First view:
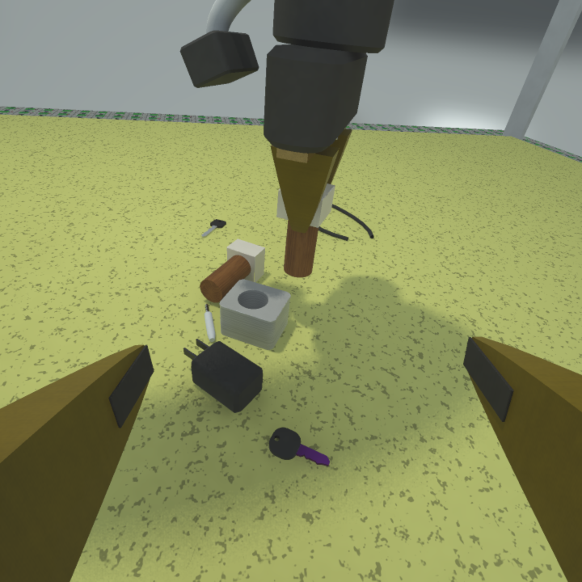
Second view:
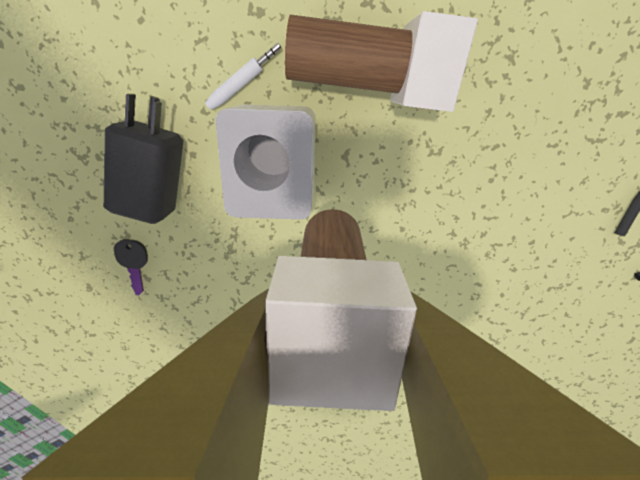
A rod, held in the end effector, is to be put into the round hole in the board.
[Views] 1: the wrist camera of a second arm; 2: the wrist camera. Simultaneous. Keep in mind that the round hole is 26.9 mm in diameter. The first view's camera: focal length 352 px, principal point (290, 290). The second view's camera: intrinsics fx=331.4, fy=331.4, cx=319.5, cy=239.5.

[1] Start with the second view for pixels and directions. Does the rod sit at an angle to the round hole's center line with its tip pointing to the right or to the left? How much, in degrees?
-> 0 degrees

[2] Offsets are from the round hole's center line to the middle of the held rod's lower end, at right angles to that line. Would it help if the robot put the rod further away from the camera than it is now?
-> No

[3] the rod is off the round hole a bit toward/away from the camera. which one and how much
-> away, 18.0 mm
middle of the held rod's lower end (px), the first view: (297, 269)
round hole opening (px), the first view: (253, 299)
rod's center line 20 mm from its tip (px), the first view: (300, 250)
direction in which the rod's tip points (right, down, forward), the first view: [-0.09, 0.80, 0.60]
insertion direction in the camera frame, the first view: [-0.09, 0.80, 0.60]
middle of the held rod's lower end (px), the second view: (332, 235)
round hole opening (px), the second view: (261, 163)
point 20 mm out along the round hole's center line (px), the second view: (253, 174)
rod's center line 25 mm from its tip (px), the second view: (333, 262)
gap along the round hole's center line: 19.6 mm
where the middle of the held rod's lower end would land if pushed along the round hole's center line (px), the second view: (331, 219)
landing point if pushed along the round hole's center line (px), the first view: (295, 286)
